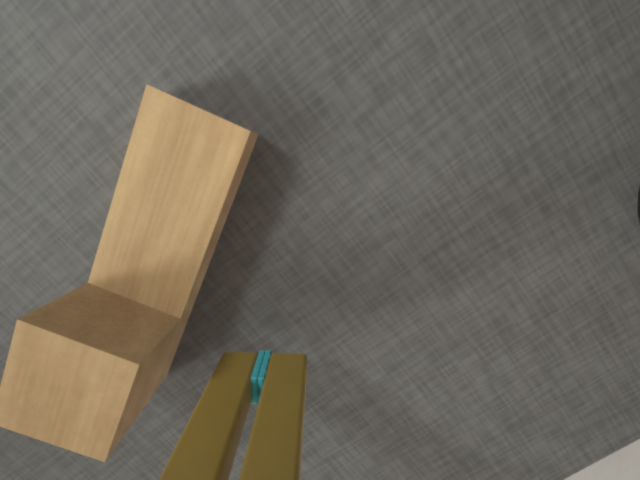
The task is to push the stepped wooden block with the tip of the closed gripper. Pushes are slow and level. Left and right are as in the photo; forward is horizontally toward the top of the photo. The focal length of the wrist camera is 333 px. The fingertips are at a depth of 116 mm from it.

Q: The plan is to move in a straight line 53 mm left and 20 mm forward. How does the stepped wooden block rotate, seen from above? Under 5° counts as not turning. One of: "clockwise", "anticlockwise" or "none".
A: clockwise

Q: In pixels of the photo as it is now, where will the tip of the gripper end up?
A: (105, 308)

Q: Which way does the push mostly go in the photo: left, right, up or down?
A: left

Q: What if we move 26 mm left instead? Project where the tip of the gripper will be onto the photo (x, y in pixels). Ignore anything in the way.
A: (192, 361)

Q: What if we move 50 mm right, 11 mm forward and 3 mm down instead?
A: (409, 328)

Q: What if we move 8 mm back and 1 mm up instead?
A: (266, 385)
